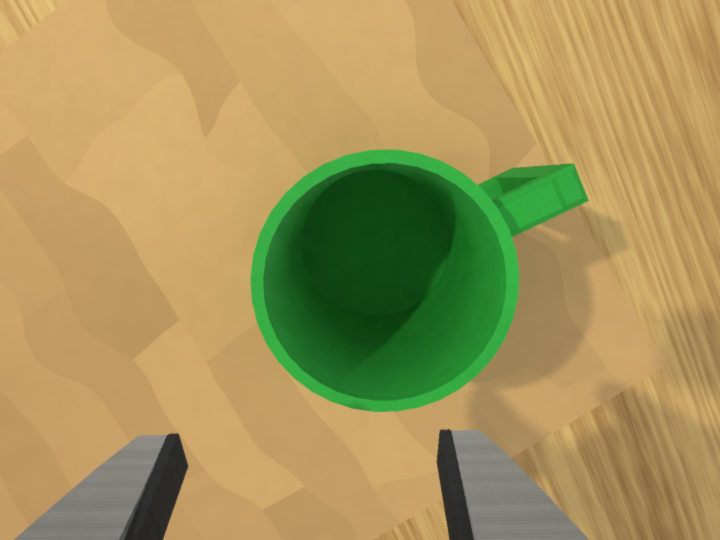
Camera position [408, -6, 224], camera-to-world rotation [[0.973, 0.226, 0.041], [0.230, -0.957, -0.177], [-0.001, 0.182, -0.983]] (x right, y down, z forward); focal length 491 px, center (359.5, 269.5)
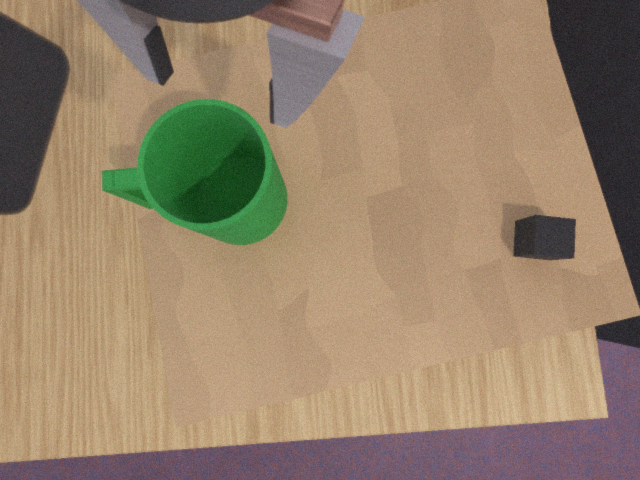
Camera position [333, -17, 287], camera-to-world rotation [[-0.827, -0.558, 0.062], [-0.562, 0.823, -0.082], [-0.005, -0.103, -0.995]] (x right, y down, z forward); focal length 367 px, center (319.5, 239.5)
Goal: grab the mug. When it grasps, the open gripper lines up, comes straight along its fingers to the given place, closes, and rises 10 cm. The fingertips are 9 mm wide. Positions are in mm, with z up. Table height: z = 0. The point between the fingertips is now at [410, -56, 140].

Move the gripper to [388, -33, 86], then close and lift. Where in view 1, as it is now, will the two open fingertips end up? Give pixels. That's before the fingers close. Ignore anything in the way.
[187, 256] and [353, 254]

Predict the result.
It's held firmly, and lifts cleanly.
